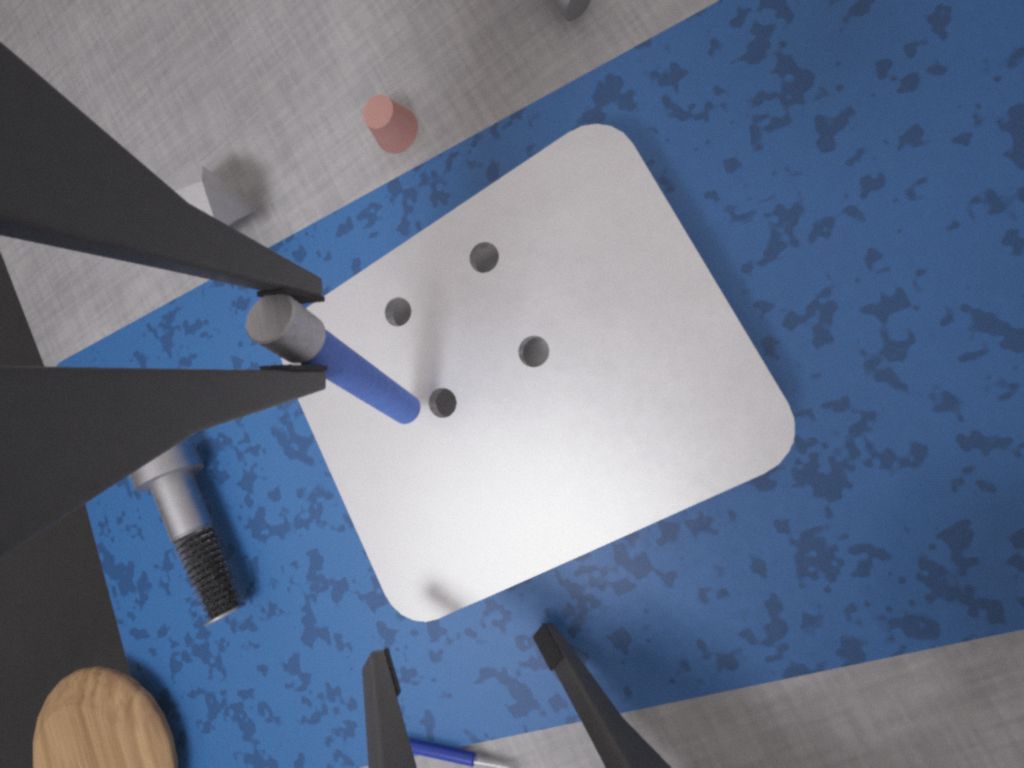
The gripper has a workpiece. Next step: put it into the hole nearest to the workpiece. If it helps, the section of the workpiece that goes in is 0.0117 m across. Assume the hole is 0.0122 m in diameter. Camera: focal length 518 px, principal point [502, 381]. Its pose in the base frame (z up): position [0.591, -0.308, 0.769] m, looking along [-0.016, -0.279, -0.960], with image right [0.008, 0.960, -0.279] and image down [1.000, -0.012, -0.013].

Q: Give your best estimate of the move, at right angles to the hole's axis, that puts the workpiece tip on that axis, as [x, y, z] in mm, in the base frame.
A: [-2.0, 8.6, 0.0]
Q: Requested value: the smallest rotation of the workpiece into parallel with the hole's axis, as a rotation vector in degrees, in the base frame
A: [0, 19, 0]
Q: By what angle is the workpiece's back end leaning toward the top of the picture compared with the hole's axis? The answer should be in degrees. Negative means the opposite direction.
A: 19
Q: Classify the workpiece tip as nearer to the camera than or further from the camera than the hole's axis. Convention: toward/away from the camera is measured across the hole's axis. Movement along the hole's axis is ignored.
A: Further
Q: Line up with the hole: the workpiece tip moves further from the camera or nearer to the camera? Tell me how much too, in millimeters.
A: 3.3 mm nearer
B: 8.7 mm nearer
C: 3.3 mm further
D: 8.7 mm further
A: B
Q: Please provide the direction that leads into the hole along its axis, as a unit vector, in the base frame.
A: [0.00, 0.00, -1.00]
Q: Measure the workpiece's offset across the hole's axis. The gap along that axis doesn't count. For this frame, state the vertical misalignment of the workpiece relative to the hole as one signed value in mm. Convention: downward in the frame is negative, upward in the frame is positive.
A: -1.4 mm
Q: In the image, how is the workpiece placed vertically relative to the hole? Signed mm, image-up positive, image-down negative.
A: -1.4 mm
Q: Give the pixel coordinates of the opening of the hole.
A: [442, 402]
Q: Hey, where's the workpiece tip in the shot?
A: [406, 409]
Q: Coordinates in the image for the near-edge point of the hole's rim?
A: [456, 401]
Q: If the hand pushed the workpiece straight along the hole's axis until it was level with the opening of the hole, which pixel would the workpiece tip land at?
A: [422, 407]
